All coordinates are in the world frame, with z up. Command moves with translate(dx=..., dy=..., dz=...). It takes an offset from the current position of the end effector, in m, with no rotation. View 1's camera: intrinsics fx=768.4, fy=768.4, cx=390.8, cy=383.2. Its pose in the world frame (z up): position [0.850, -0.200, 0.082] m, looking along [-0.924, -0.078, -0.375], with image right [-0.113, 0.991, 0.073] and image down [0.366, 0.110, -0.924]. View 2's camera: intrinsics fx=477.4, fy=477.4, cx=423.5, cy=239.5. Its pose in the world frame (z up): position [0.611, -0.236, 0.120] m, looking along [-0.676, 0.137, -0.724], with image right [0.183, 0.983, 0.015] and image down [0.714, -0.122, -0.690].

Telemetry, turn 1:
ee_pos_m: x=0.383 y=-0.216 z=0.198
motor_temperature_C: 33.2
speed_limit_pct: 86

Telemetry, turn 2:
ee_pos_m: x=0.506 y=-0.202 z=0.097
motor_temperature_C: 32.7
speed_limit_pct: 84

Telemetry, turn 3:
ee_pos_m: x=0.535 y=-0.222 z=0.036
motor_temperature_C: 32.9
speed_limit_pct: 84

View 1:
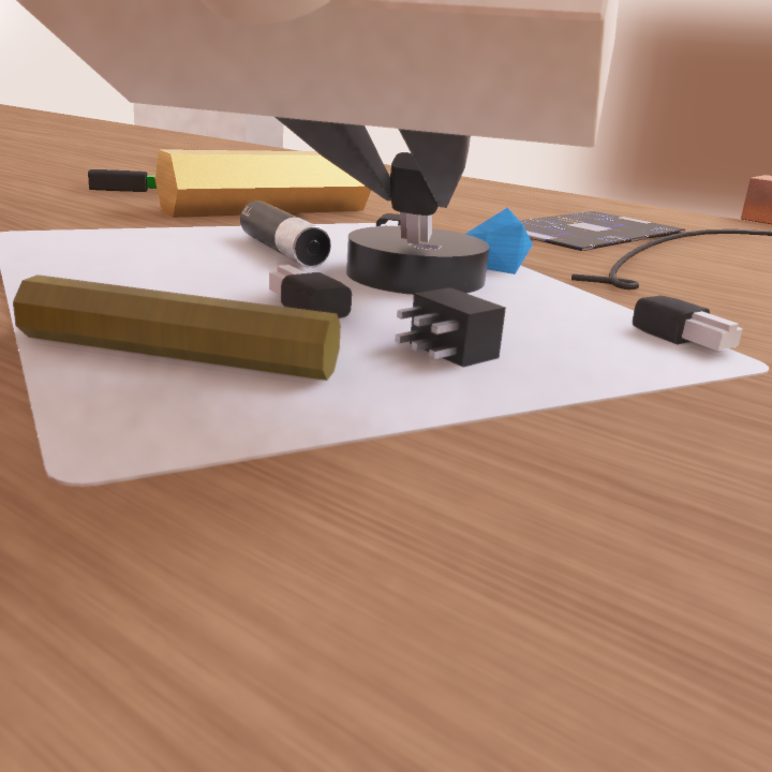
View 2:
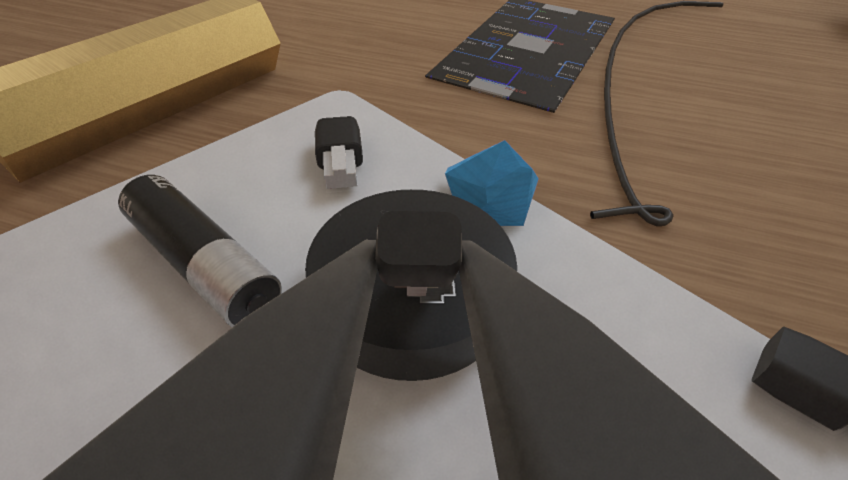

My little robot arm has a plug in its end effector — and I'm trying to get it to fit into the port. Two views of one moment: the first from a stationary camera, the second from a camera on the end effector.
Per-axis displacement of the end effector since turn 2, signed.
x=0.029 y=-0.020 z=-0.061
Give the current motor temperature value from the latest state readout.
32.9 C
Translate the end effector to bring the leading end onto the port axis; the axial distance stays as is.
translate(dx=0.001, dy=0.004, dz=0.000)
